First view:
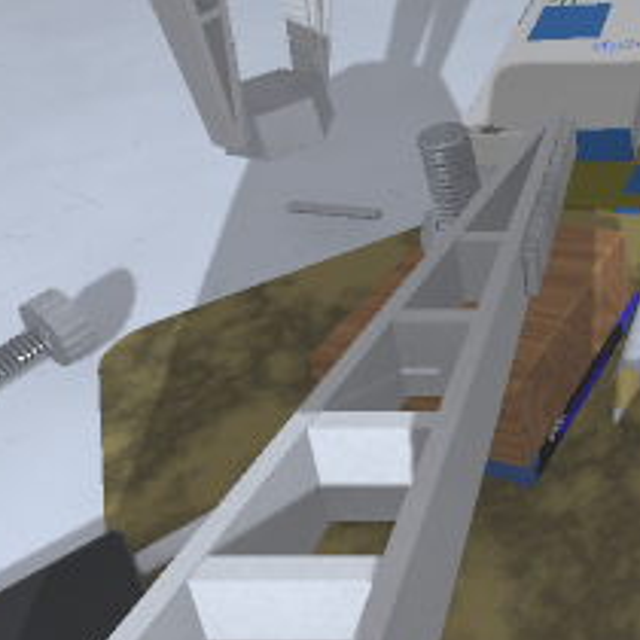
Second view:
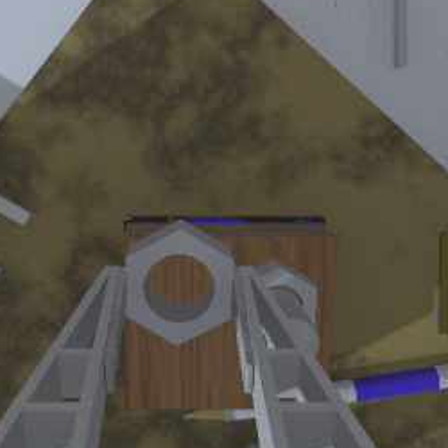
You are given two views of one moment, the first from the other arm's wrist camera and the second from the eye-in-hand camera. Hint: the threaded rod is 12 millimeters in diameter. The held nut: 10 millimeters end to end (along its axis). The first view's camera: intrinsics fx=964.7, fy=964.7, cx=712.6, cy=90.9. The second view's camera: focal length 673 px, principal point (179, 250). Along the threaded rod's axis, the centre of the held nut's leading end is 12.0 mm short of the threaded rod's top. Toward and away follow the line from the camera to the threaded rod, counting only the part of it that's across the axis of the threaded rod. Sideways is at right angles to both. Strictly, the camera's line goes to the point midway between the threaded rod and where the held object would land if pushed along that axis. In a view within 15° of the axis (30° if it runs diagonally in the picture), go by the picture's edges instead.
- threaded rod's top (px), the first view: (442, 133)
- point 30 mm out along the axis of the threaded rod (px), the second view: (322, 407)
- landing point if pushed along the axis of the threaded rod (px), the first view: (298, 183)

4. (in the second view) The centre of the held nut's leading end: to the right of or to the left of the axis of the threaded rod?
left

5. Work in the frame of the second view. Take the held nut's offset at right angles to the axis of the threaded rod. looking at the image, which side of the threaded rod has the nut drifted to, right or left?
left
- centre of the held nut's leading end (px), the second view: (179, 273)
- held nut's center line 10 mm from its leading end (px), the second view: (179, 288)
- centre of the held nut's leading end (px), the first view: (282, 135)
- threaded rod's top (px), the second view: (293, 344)

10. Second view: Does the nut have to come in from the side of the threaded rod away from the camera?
No

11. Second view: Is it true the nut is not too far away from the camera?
Yes
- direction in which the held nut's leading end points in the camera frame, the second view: [0.00, -0.24, 0.97]
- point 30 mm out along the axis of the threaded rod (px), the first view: (413, 12)
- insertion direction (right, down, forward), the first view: [0.08, 0.88, 0.46]
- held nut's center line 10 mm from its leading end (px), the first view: (268, 92)
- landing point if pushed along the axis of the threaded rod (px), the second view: (178, 258)

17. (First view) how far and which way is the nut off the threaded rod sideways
31.6 mm left

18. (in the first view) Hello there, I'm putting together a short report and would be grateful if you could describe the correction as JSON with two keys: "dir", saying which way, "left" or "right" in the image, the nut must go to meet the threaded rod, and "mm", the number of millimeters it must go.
{"dir": "right", "mm": 31.6}
